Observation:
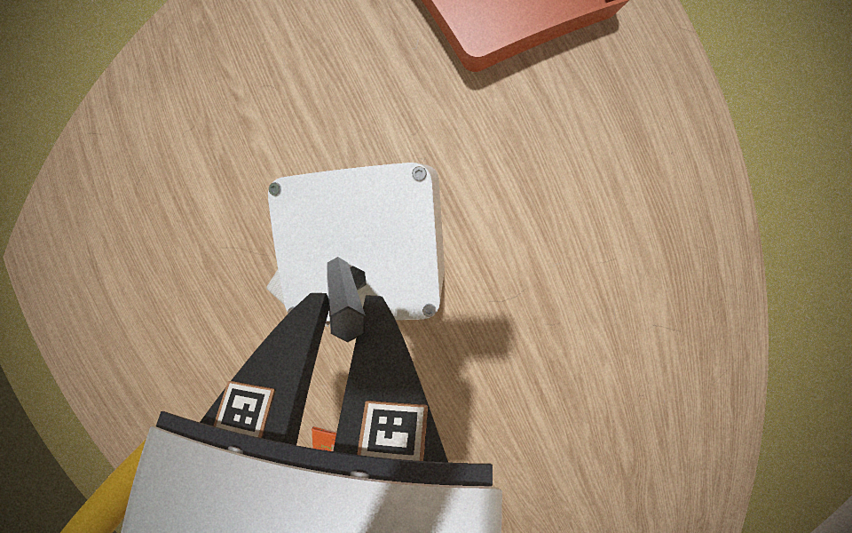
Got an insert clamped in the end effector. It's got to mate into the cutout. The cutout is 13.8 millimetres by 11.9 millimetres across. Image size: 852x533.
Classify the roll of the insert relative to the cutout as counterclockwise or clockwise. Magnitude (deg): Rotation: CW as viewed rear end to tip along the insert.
Clockwise, 9°
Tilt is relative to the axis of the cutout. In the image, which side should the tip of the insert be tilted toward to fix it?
Right
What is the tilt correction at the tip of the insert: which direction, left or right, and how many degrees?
Right, 21°
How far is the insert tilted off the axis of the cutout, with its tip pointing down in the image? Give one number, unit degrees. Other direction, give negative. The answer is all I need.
+1
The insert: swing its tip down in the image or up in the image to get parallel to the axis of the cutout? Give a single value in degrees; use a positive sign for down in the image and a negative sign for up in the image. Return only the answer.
-1
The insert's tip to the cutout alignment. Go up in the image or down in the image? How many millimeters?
Down, 8.3 mm
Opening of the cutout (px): (354, 278)
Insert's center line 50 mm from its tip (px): (343, 301)
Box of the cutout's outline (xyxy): [343, 266, 366, 290]
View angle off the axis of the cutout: 23°
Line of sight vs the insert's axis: 14°
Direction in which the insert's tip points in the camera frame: [-0.28, -0.23, 0.93]
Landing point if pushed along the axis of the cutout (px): (344, 262)
